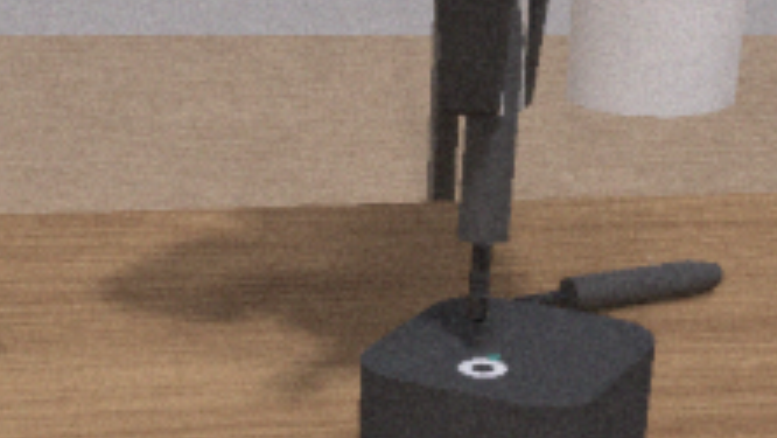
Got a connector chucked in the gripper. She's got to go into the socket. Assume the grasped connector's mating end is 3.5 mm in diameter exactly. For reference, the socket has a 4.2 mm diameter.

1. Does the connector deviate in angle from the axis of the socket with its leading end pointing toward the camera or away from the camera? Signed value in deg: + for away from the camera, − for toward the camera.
-7

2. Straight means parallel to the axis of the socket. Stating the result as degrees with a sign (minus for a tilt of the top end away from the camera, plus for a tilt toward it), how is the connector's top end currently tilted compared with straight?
-7°

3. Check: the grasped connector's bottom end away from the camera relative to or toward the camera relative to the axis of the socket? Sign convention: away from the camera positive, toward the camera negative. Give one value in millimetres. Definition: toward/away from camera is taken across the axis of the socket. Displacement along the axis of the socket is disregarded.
8.0
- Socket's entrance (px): (482, 368)
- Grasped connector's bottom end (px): (476, 320)
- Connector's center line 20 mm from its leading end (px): (485, 204)
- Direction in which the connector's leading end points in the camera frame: [-0.03, 0.95, 0.32]
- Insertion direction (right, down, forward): [0.01, 0.91, 0.42]
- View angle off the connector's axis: 77°
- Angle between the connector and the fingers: 1°
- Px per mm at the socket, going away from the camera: 2.1
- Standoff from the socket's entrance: 5.7 mm
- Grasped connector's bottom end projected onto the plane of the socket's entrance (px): (475, 351)
